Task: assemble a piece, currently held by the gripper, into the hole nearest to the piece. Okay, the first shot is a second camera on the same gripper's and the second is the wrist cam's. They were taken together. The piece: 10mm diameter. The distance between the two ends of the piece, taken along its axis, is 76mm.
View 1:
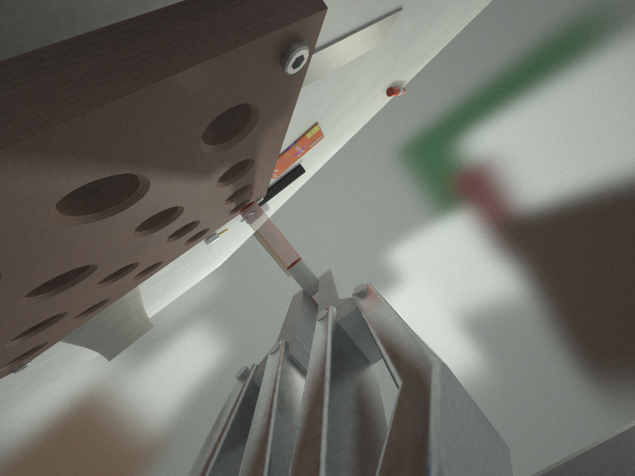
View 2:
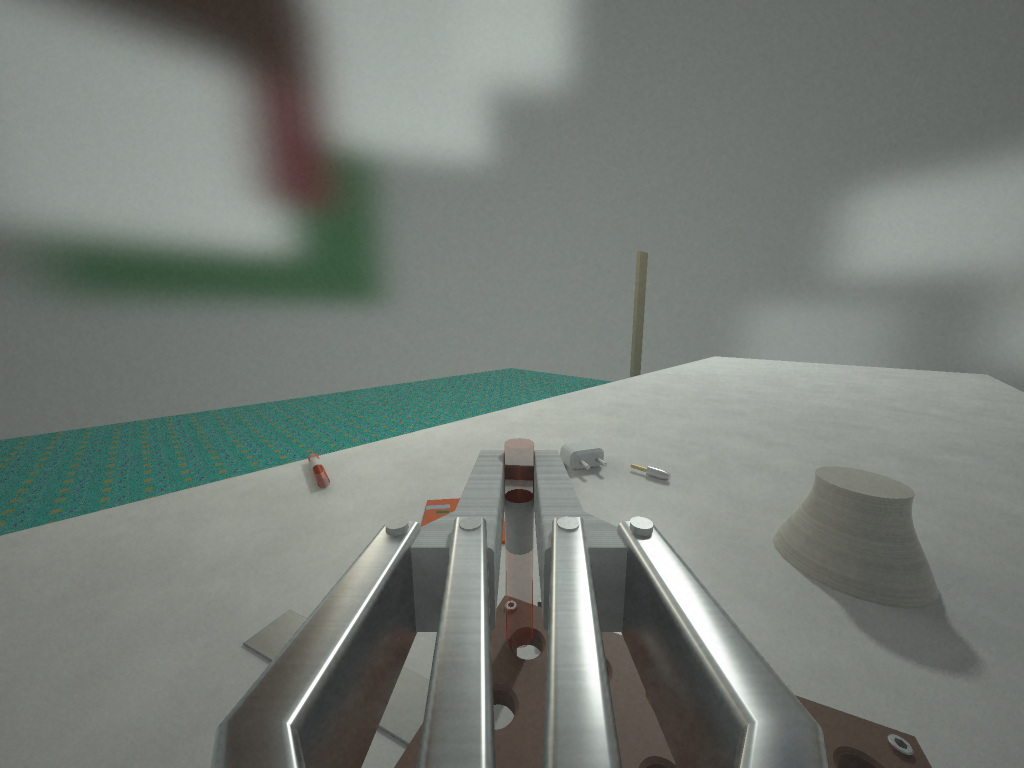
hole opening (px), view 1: x=239, y=207
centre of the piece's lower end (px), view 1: x=247, y=206
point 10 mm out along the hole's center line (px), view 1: x=252, y=222
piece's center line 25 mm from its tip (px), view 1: x=278, y=244
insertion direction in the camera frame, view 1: [-0.61, -0.78, -0.15]
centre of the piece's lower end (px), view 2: x=519, y=637
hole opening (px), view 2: x=527, y=642
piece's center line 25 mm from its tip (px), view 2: x=519, y=577
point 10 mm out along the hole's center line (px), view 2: x=527, y=619
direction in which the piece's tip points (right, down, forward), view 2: [0.00, 0.98, 0.18]
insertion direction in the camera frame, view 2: [0.00, 0.98, 0.18]
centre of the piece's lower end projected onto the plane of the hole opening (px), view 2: x=519, y=641
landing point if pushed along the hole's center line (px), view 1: x=244, y=203
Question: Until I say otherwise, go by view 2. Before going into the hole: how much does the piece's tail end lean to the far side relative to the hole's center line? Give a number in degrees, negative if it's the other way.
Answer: 0
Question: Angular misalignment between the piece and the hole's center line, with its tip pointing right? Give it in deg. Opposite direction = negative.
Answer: 0
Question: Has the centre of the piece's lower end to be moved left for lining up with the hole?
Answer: no
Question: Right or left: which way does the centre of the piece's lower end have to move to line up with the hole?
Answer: right
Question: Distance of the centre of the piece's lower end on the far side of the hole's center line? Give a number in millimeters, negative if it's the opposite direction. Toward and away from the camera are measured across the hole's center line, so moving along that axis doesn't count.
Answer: 0.4
